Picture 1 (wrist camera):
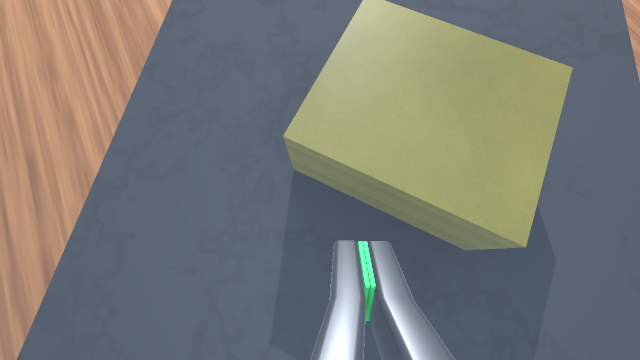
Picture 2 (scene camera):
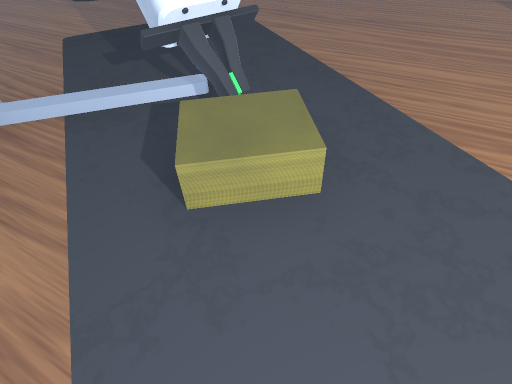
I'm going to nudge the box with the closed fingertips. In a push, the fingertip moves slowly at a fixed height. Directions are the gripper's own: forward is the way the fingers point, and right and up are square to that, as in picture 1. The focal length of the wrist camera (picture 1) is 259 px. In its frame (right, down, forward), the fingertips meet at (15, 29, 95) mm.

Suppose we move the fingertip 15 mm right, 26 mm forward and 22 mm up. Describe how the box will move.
It slides along with almost no turn.

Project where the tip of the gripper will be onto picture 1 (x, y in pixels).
(395, 171)

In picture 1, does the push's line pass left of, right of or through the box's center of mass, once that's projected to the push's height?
Through it

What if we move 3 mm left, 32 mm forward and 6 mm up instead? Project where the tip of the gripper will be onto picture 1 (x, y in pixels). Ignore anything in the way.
(347, 195)

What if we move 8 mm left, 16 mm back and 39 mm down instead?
(335, 358)
